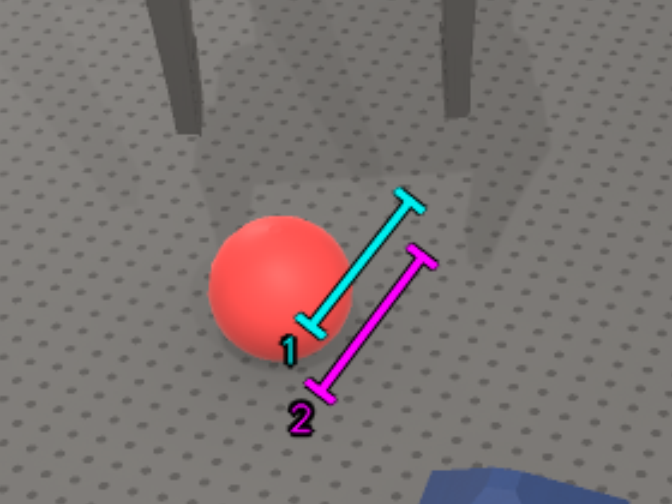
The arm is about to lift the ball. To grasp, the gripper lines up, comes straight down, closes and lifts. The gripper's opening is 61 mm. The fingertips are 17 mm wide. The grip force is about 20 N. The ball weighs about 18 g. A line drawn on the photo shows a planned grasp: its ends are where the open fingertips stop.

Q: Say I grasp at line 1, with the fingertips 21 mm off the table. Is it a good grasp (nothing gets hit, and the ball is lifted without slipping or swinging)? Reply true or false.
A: false
